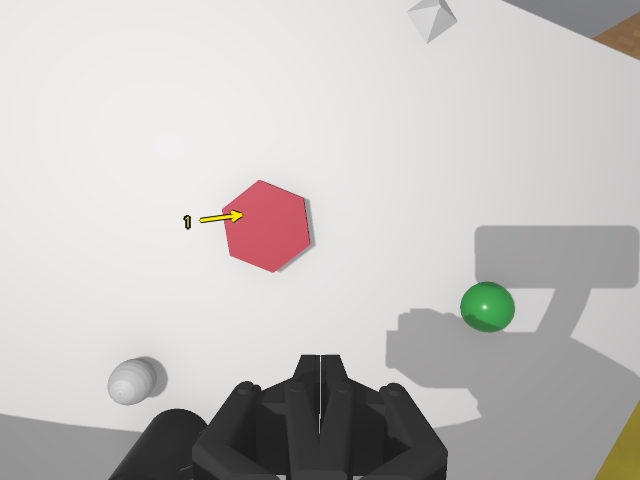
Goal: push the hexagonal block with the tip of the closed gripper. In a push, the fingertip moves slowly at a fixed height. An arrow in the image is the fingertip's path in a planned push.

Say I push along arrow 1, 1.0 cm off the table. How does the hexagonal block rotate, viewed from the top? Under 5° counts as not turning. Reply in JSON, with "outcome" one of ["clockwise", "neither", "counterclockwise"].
{"outcome": "clockwise"}
